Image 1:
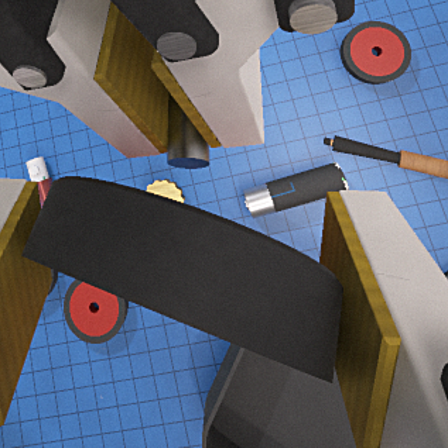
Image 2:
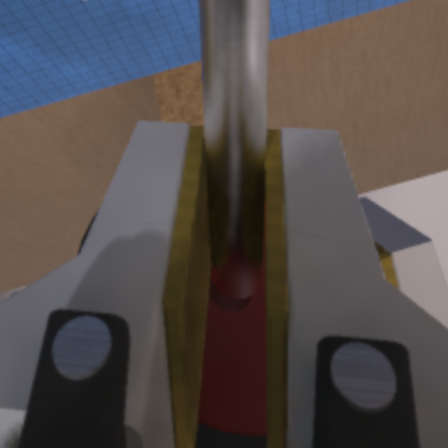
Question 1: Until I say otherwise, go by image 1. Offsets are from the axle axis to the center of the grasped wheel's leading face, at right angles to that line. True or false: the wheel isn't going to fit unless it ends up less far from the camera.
True

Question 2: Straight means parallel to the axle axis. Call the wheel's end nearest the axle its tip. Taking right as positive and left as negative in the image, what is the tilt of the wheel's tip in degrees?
16°
